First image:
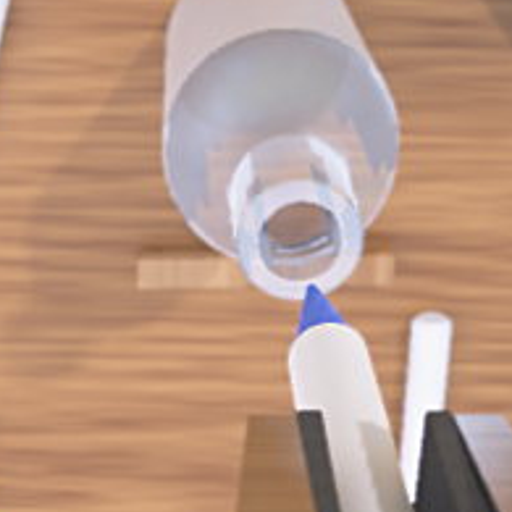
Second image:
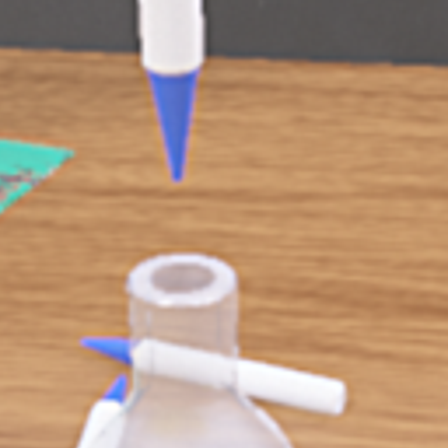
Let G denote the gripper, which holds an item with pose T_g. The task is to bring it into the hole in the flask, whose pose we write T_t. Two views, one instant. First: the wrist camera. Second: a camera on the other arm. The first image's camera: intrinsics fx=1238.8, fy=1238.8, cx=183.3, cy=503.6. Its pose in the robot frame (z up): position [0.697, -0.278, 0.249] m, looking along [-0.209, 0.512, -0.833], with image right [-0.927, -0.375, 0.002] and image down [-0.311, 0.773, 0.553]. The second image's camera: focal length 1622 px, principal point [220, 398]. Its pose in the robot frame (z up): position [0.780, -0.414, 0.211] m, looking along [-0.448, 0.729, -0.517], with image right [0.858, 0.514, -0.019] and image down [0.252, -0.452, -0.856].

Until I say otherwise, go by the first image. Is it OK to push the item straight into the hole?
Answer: Yes. It's lined up and straight, so guide it straight in.
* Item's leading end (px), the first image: [311, 289]
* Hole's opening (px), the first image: [300, 242]
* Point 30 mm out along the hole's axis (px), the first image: [322, 347]
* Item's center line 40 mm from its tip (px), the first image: [353, 471]
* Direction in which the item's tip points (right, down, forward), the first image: [-0.01, -0.55, 0.84]
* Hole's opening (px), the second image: [182, 277]
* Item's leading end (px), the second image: [177, 179]
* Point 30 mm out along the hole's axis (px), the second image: [175, 88]
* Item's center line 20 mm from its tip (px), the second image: [172, 47]
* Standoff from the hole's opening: 16.4 mm
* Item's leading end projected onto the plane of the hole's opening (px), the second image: [181, 280]
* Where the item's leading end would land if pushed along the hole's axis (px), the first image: [300, 236]
